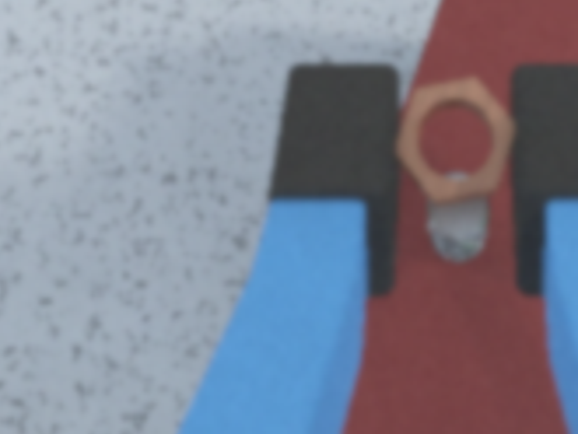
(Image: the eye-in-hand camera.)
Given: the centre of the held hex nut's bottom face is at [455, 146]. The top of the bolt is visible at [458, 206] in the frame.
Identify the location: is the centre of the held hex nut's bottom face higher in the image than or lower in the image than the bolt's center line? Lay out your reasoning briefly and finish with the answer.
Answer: Bottom at [455, 146], bolt at [458, 206]
Gap along the axis ≈ 3.8 mm
Pushed straight on, it lands at [455, 153]
Its miss has a component of 52.8 px toward the top of the picture
Scale that way ≈ 11.35 px/mm
Offset = 52.8 / 11.35 = 4.7 mm
Answer: higher
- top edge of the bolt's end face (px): [458, 172]
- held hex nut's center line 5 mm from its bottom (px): [455, 137]
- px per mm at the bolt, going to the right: 10.7
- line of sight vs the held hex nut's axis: 9°
